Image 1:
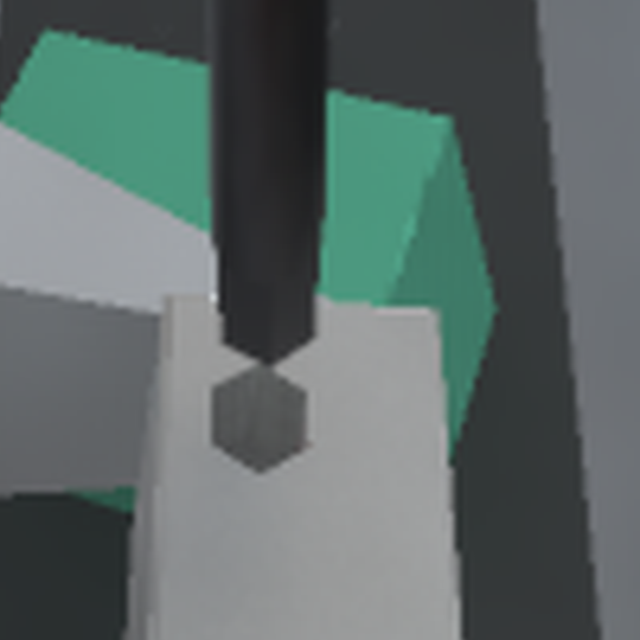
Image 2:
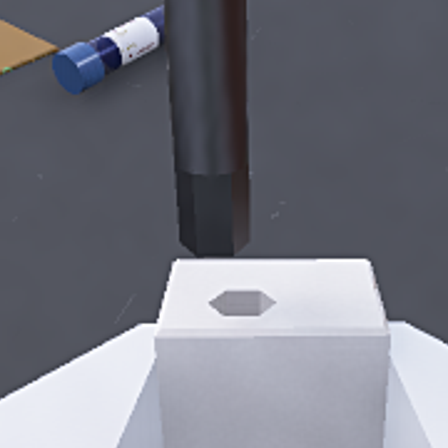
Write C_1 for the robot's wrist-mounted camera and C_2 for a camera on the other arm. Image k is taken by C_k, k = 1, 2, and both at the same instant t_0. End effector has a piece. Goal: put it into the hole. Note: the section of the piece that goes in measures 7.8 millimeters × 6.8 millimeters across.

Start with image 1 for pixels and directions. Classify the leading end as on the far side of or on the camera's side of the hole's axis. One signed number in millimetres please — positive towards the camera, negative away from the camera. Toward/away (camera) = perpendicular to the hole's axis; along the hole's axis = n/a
-2.7

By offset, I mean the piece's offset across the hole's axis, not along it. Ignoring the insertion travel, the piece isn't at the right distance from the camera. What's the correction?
Bring it closer to the camera.

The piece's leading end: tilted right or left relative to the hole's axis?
Right

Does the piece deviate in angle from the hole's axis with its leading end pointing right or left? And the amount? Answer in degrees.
Right, 6 degrees

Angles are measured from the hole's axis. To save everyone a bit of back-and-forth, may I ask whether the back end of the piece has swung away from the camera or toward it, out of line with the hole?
Toward
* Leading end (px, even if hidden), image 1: (267, 318)
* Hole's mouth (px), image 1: (259, 417)
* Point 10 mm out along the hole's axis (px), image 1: (275, 331)
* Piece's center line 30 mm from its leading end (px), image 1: (268, 32)
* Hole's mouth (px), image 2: (242, 302)
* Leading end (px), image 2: (215, 245)
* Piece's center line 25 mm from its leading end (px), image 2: (205, 7)
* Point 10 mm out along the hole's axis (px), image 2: (239, 220)
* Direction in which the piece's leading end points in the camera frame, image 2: [-0.02, 0.82, 0.57]
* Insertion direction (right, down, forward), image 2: [-0.01, 0.88, 0.48]
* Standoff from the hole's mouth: 7.2 mm
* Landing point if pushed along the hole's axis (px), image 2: (218, 303)
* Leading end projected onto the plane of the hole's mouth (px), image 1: (256, 379)
